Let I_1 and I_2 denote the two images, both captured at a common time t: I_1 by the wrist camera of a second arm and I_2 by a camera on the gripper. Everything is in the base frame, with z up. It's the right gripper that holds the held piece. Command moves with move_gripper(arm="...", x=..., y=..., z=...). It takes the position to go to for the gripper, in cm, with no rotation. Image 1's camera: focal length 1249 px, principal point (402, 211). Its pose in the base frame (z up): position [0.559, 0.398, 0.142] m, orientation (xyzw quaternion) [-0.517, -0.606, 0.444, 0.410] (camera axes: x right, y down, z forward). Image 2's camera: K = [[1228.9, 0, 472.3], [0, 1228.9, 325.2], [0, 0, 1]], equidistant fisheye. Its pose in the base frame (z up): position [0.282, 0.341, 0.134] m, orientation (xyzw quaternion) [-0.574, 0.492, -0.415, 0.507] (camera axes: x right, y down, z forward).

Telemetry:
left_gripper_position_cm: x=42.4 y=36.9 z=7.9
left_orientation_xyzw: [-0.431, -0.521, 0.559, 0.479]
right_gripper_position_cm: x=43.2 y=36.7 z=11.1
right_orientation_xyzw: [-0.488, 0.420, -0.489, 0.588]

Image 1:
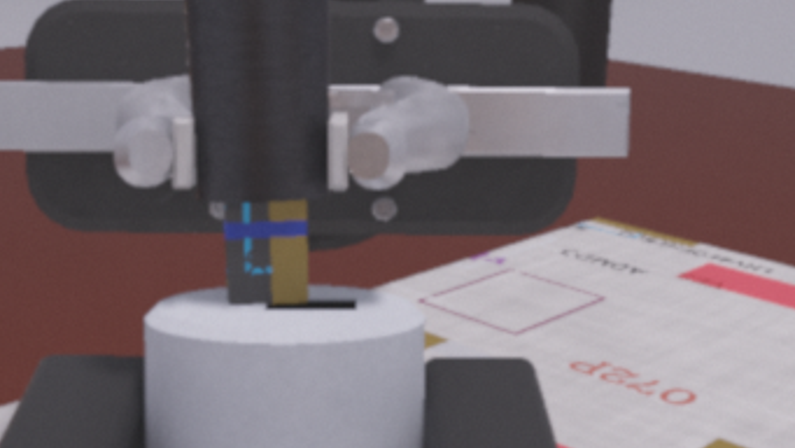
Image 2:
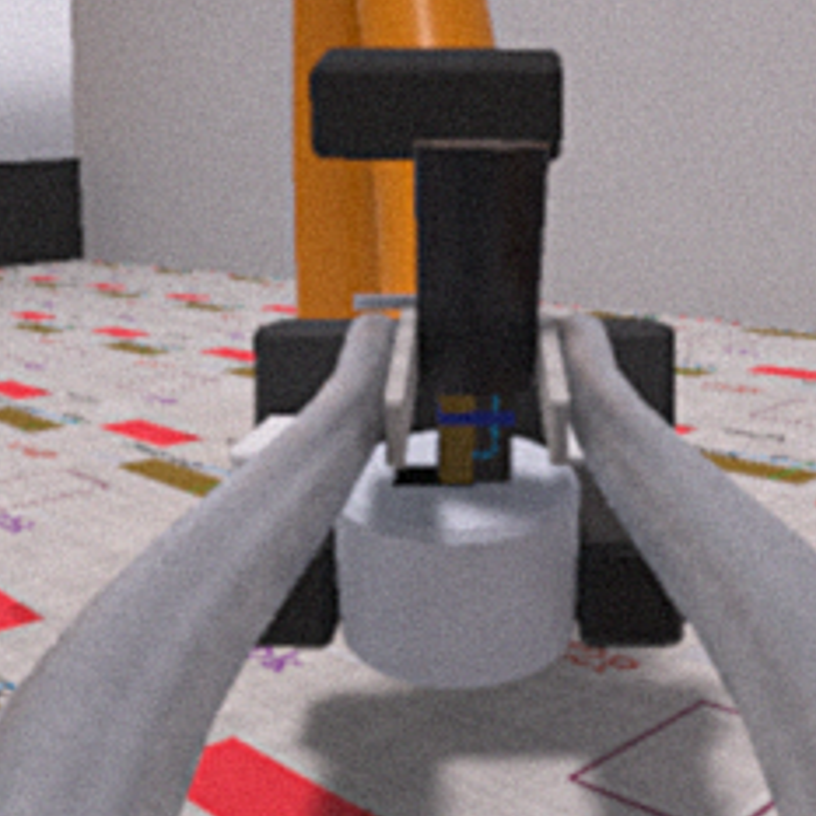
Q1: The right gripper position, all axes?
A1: x=43.2 y=36.7 z=11.1

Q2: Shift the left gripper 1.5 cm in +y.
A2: move_gripper(arm="left", x=42.4, y=38.4, z=7.9)

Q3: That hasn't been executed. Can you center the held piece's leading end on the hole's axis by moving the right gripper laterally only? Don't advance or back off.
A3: move_gripper(arm="right", x=43.2, y=37.2, z=11.1)
